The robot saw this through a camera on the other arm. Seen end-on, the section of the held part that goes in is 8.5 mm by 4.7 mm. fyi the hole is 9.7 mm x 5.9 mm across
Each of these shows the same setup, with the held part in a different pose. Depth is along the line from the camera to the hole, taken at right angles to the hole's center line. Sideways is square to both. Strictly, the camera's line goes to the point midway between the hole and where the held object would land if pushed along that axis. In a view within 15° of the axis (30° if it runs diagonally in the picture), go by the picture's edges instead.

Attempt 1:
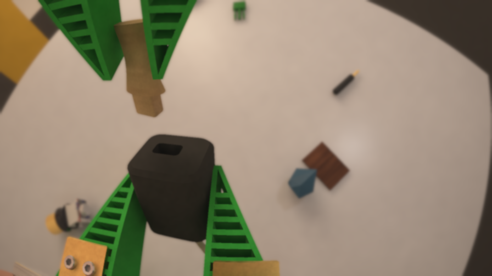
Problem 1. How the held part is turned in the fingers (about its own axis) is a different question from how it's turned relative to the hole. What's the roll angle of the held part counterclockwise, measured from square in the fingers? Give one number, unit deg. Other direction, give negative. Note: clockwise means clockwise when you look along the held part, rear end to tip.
-26.2
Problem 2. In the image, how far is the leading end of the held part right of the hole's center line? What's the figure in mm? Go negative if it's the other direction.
-3.5
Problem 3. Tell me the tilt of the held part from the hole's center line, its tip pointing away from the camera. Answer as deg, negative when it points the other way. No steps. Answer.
6.0
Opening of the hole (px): (167, 149)

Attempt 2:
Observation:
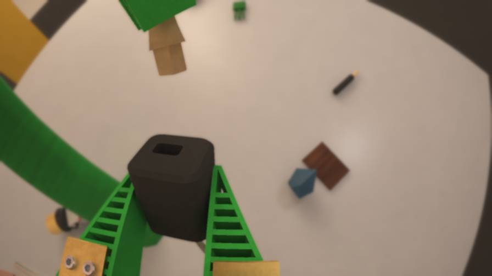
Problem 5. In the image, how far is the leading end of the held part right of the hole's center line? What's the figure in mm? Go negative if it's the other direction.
4.4
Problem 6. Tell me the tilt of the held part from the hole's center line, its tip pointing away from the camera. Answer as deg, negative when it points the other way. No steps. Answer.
-7.9
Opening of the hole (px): (167, 149)

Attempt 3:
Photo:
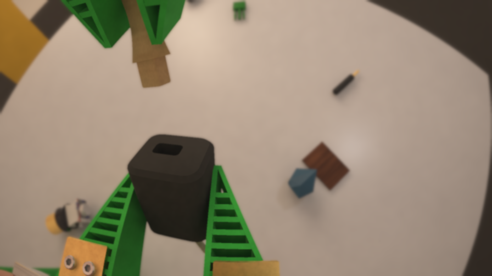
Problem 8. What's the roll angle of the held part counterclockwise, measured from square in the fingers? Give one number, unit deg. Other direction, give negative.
-20.4
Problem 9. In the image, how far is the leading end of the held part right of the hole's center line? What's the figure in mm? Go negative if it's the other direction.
-0.5
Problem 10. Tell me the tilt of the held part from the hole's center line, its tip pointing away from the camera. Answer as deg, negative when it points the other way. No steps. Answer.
-8.4
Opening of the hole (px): (167, 149)

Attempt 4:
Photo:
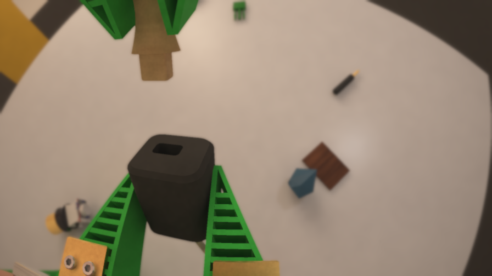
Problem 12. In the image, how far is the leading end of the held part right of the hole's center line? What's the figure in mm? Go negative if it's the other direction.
0.0
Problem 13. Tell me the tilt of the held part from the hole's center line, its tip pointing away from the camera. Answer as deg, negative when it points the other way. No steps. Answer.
0.0
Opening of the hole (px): (167, 149)

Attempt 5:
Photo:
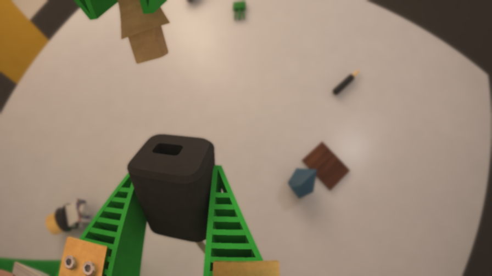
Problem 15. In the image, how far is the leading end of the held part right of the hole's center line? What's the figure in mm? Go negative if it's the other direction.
-0.8
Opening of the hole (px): (167, 149)

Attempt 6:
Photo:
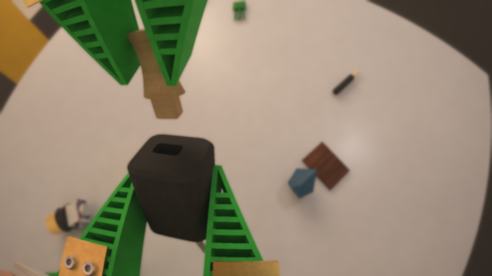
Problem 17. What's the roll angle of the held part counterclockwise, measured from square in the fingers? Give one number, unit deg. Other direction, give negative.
-4.5
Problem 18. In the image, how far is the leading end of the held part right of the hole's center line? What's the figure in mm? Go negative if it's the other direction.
2.4
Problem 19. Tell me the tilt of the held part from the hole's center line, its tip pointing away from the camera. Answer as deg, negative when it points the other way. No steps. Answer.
1.6
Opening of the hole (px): (167, 149)

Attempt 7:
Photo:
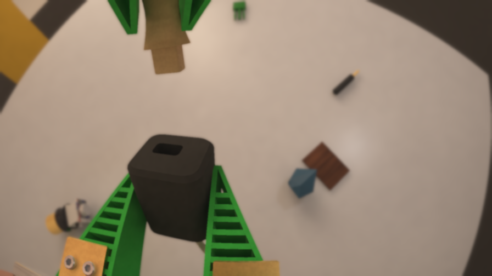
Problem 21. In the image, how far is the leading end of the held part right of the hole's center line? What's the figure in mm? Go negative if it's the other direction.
3.9
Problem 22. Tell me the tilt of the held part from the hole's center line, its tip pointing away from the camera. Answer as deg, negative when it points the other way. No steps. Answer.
-2.3
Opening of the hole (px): (167, 149)

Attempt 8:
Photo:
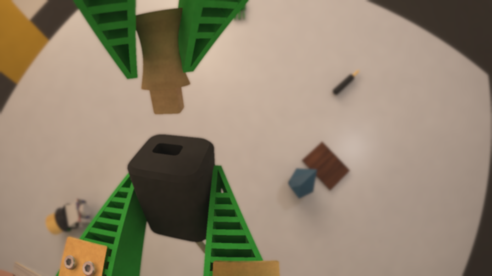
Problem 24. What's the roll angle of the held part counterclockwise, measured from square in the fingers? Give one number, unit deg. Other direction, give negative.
-30.5
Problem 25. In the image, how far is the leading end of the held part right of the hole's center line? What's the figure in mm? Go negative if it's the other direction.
2.3
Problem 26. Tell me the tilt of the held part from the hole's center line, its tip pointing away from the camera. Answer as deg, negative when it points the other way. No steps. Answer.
-2.6
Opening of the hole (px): (167, 149)
